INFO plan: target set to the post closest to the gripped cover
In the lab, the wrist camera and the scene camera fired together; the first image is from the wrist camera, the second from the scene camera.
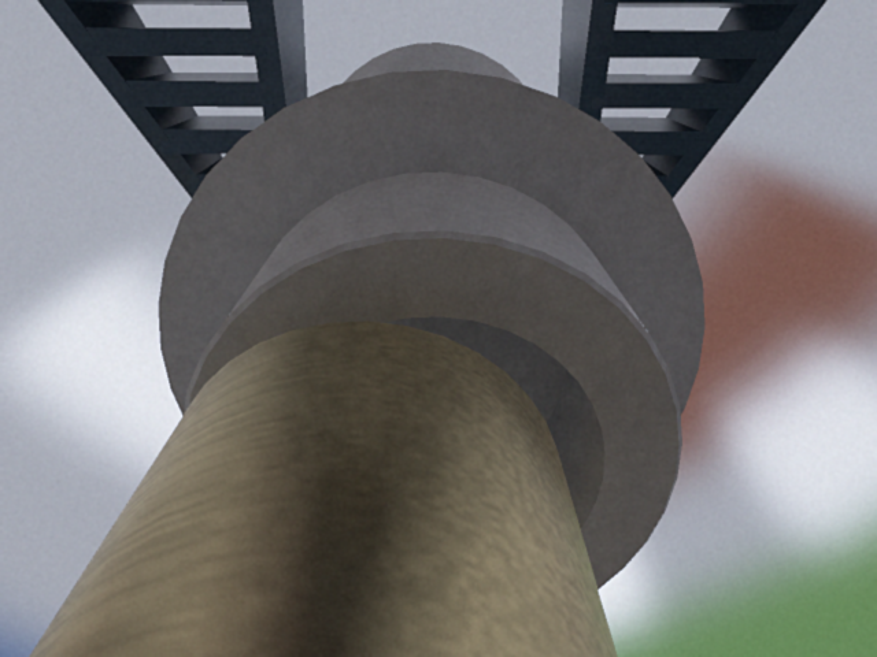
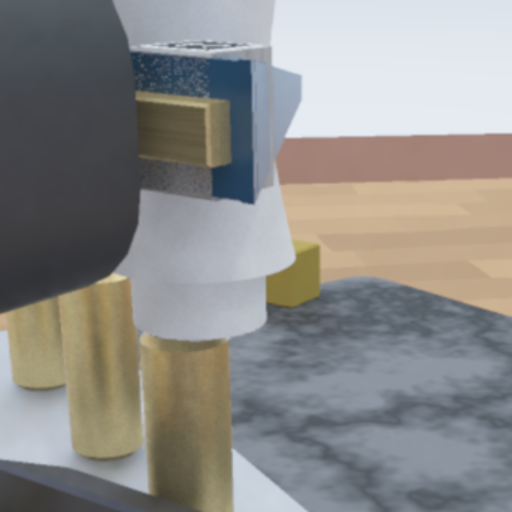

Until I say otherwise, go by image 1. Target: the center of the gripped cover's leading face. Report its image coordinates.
[432, 473]
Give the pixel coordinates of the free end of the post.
[371, 472]
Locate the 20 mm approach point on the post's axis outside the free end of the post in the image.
[392, 320]
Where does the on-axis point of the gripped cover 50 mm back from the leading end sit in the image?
[432, 229]
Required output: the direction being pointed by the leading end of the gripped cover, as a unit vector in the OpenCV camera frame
[0.01, 0.43, -0.90]
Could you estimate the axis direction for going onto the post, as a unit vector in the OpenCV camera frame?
[0.01, 0.43, -0.90]
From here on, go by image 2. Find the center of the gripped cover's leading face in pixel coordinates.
[200, 320]
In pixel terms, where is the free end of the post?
[184, 329]
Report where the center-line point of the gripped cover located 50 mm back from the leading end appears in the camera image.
[191, 88]
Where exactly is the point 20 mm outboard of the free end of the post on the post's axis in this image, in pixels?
[180, 241]
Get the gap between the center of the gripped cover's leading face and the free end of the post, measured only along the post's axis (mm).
2 mm
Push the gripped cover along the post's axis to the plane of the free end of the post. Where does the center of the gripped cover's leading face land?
[200, 330]
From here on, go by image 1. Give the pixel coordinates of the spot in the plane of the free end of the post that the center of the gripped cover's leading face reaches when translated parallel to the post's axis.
[432, 498]
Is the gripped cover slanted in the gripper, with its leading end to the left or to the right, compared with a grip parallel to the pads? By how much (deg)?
0°
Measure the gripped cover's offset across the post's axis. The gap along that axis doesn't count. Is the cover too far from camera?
Yes
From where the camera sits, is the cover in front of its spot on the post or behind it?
behind
